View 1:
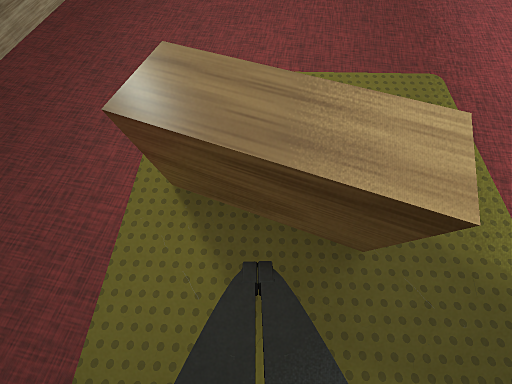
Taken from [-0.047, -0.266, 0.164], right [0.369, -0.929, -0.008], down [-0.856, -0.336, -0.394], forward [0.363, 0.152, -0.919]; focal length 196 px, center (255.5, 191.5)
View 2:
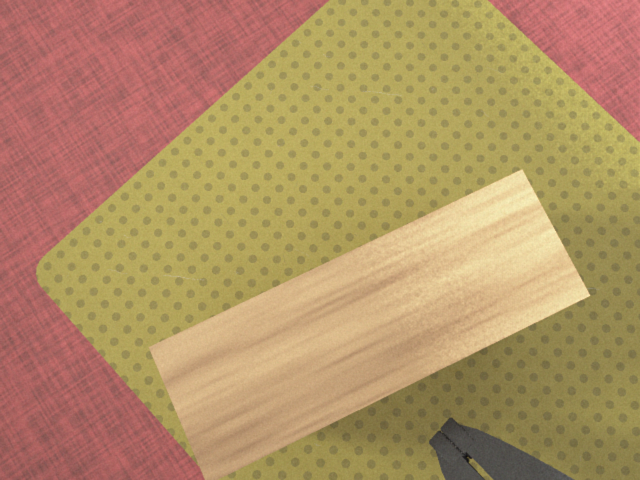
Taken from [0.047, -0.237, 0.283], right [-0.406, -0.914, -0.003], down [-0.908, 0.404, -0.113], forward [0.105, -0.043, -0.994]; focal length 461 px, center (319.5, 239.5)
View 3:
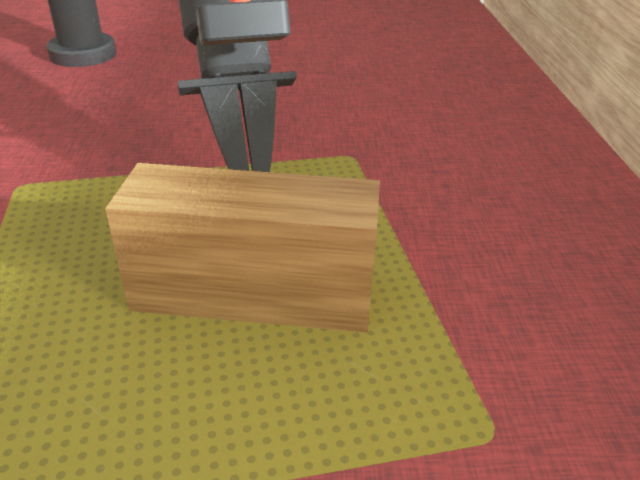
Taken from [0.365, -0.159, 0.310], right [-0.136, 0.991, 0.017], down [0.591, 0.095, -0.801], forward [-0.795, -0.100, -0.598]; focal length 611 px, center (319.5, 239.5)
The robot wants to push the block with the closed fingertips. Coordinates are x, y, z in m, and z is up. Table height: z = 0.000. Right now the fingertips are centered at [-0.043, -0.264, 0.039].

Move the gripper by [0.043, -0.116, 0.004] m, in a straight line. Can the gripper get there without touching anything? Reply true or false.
true

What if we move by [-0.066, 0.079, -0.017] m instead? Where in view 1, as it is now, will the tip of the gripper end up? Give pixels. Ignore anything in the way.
[98, 325]

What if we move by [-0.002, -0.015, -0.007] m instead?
[278, 280]

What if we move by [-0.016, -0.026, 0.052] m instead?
[319, 346]

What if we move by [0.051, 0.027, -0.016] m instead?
[248, 190]

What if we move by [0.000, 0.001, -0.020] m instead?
[256, 268]

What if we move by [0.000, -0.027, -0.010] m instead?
[298, 285]

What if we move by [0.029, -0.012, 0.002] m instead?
[292, 230]
